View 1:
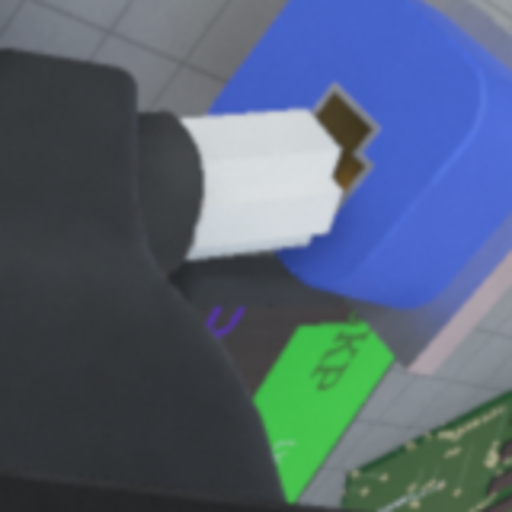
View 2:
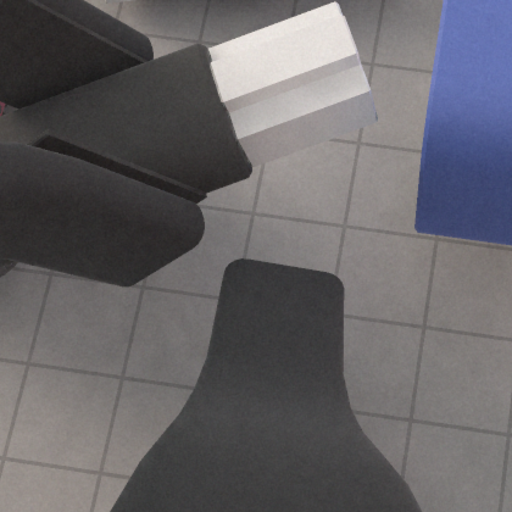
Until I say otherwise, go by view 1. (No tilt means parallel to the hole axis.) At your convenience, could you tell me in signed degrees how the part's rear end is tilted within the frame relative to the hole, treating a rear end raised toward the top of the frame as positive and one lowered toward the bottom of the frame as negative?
-22.1°
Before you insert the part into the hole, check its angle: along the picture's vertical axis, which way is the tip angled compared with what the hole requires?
Up
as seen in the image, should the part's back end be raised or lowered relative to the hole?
it should be raised.
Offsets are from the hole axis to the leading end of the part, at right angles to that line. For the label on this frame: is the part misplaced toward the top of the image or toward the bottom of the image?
Bottom
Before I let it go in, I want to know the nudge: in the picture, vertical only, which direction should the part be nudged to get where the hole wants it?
Up
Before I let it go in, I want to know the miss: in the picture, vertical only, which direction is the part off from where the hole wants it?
Down
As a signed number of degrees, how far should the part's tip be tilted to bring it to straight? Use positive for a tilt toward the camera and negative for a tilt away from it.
-17.2°
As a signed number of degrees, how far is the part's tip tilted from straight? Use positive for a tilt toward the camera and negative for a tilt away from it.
+17.2°
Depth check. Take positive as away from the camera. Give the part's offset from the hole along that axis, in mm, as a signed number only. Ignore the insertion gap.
-6.2
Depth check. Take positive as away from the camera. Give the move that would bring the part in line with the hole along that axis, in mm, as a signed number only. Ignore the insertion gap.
+6.2
